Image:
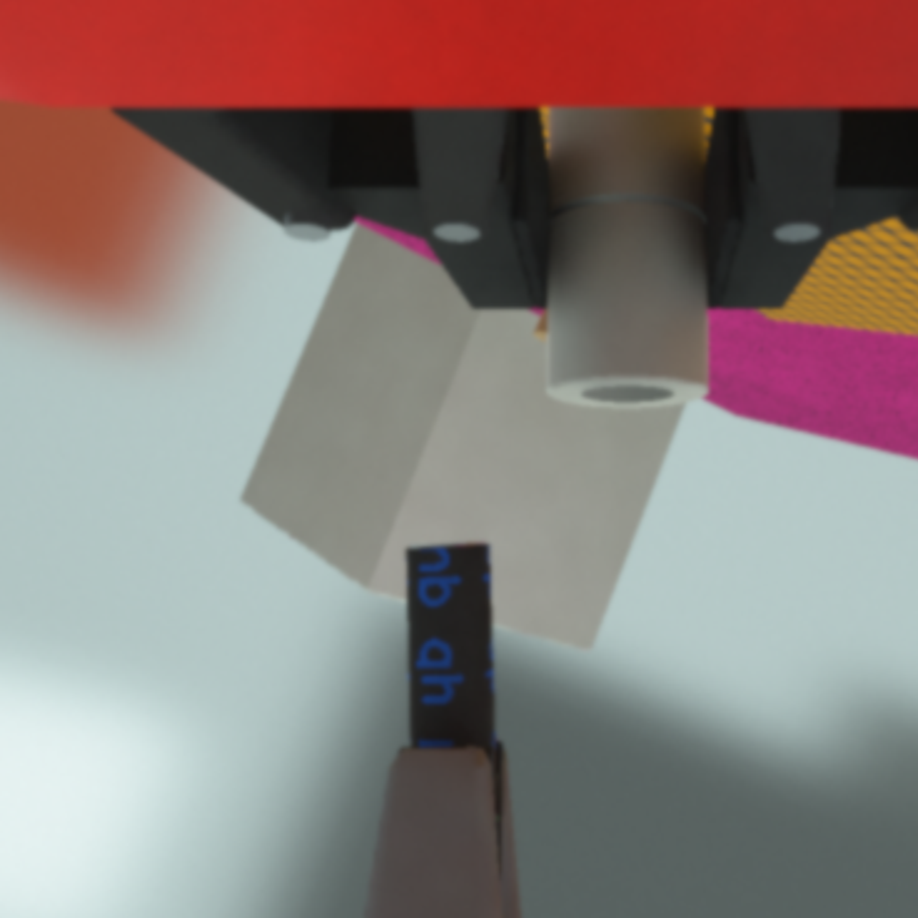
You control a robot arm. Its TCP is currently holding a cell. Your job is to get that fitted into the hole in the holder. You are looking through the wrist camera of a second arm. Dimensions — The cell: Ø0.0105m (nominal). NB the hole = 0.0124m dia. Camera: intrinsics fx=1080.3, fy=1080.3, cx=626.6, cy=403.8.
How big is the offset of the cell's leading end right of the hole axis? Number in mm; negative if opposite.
-23
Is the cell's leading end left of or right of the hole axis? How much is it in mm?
Left, 23 mm
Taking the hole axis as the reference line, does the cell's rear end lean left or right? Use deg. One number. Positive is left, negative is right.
-2.6
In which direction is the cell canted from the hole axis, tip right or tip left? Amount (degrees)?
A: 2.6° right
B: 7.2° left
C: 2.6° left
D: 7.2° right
C
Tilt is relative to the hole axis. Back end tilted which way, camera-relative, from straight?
Away from the camera.
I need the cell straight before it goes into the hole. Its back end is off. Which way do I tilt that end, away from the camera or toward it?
Toward the camera.
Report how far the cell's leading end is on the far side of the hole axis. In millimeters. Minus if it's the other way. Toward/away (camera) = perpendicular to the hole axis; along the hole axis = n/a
0
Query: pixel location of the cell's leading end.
[448, 543]
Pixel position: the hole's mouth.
[627, 394]
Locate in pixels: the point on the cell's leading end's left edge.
[407, 545]
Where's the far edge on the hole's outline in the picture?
[624, 402]
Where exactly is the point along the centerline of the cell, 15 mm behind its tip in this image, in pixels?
[451, 665]
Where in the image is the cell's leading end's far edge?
[451, 543]
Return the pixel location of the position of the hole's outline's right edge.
[674, 394]
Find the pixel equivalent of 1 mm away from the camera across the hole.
1.5
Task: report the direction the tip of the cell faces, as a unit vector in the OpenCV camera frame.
[-0.04, -0.99, 0.11]
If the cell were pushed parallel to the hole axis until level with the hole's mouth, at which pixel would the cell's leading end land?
[451, 391]
